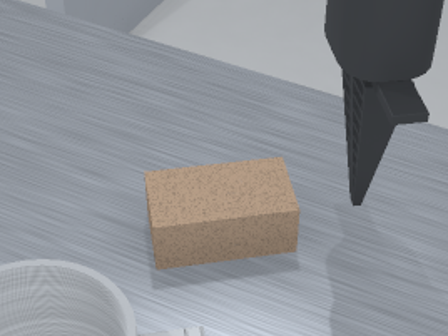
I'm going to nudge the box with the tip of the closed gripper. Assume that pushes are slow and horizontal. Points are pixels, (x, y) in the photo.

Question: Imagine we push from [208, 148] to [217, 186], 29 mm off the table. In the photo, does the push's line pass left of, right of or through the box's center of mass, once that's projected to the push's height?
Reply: Through it

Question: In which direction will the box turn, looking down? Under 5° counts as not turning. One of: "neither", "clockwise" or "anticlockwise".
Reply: neither
